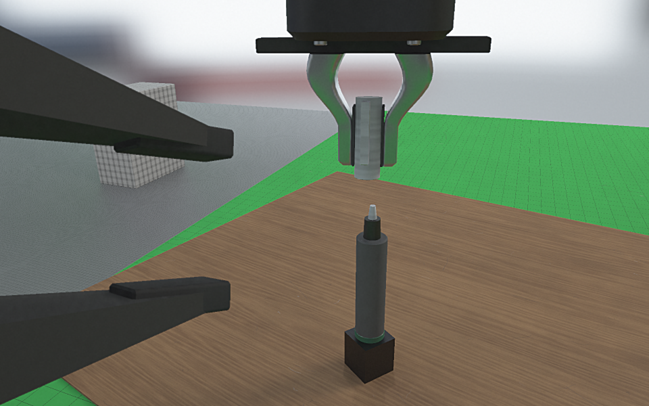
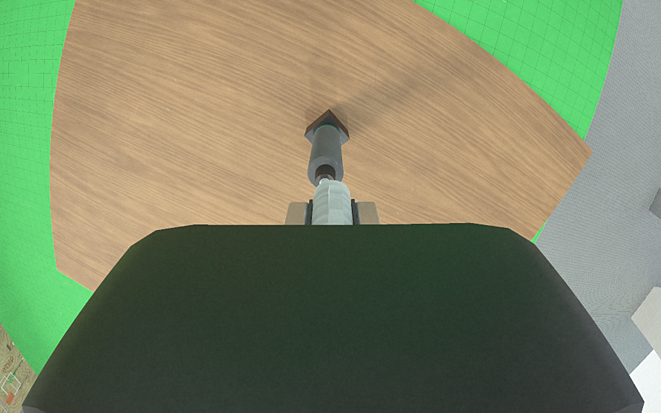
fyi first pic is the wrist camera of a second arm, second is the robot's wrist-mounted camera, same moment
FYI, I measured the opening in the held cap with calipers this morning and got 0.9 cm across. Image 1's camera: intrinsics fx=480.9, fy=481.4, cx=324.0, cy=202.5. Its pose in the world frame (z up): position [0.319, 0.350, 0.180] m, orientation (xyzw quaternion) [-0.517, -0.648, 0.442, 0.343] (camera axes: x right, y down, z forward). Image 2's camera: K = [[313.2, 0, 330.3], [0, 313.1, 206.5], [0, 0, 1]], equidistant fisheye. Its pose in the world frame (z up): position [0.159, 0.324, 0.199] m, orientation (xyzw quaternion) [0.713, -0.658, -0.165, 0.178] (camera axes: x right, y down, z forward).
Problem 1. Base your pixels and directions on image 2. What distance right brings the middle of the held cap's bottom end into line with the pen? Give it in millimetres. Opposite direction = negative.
-3

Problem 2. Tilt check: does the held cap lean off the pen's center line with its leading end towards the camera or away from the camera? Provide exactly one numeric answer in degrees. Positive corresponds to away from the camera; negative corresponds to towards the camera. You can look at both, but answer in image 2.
-5

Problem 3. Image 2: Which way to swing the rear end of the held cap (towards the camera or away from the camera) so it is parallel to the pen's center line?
towards

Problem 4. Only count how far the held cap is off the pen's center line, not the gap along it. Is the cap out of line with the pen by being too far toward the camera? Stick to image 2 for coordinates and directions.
Yes

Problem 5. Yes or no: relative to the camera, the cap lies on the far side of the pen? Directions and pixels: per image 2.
No
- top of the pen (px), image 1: [372, 205]
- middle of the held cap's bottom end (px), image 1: [367, 177]
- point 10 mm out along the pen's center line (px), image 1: [373, 185]
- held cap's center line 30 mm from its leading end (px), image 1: [368, 109]
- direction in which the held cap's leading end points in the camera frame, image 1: [0.00, 0.96, 0.29]
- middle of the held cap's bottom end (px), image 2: [331, 195]
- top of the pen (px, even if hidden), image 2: [324, 190]
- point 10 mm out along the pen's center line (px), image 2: [324, 202]
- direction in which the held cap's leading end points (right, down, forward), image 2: [0.00, -0.55, 0.83]
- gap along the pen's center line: 16 mm
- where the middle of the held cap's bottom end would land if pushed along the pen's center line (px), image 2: [331, 176]
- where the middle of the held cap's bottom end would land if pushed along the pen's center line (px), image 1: [366, 209]

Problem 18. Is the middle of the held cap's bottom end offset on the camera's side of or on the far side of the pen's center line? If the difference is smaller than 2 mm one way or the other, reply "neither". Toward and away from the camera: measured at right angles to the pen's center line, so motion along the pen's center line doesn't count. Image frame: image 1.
camera's side

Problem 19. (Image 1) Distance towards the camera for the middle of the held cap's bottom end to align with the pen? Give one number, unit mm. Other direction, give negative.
-5
